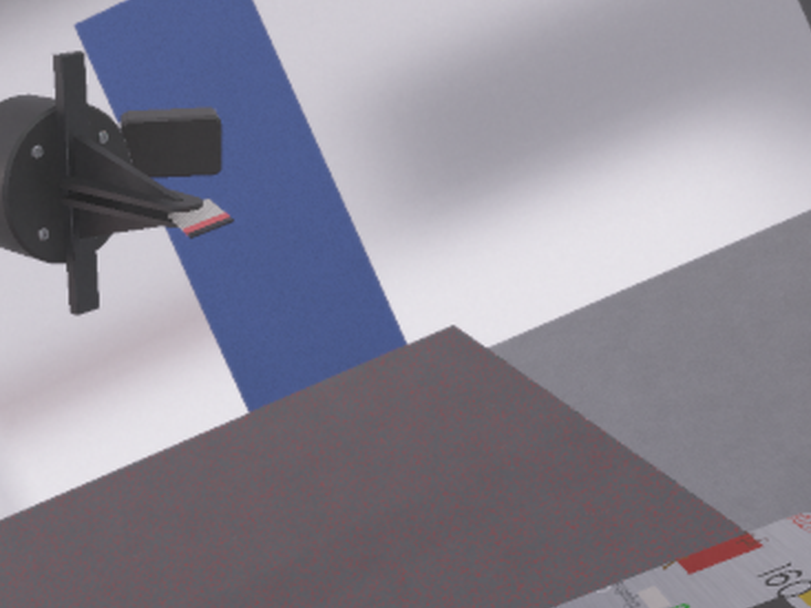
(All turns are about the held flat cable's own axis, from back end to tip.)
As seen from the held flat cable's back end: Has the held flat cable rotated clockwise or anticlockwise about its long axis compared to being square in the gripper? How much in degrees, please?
15.5° clockwise
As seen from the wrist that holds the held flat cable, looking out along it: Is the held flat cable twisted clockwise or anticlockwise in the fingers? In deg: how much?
15.5° clockwise
